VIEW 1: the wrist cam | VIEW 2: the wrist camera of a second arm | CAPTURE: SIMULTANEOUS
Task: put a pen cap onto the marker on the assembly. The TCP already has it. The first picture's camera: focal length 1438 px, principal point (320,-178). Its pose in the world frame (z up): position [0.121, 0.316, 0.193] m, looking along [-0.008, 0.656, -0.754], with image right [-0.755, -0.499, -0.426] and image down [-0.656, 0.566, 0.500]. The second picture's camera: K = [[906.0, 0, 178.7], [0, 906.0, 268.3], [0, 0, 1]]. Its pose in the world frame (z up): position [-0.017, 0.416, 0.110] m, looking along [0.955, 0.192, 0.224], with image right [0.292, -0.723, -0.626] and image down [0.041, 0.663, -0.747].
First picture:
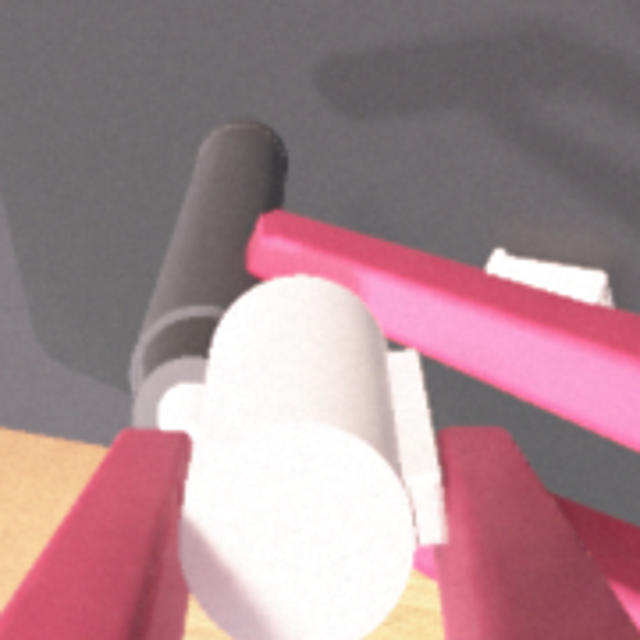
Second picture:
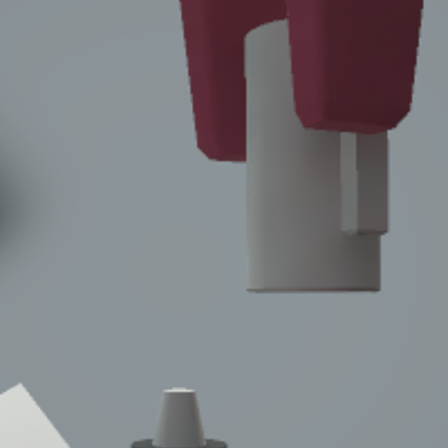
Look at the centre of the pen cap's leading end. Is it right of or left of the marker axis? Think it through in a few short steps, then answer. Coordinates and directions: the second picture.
Leading end at (313,291), marker at (179,390)
Gap along the axis ≈ 12.1 mm
Pushed straight on, it lands at (313,394)
Its miss has a component of 134.4 px right
Scale that way ≈ 8.32 px/mm
Offset = 134.4 / 8.32 = 16.2 mm
Final answer: Right
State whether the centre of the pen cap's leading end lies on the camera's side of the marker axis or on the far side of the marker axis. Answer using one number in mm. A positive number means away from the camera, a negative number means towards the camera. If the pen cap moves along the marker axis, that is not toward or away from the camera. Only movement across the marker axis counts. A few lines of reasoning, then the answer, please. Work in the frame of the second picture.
The second picture: leading end at (313,291), marker at (179,390)
The first picture: leading end at (300,364), marker at (186,444)
Let g be the gap along the axis, d the offset away from the second picture's camera, and s the offset to the right in the second picture
s ≈ 16.2 mm
In the second picture it looks 11.6 mm out along the axis: 1.0 g + 0.09 d - 0.01 s = 11.6
In the first picture it looks 8.5 mm across the axis (right is positive): -0.96 d + 0.29 s = 8.5
Solving: g = 12.1 mm, d = -4.0 mm
Final answer: -4.0
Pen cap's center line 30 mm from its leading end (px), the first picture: (296,536)
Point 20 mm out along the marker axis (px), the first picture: (164,551)
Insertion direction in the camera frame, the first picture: [0.00, -0.01, 1.00]
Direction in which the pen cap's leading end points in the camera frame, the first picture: [0.00, -0.01, 1.00]
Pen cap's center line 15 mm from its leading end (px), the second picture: (312,165)
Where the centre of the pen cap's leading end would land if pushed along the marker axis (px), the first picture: (301,316)
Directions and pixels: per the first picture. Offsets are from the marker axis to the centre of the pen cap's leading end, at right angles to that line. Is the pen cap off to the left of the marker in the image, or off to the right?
It's off to the right.
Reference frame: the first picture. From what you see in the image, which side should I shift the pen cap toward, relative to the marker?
The left
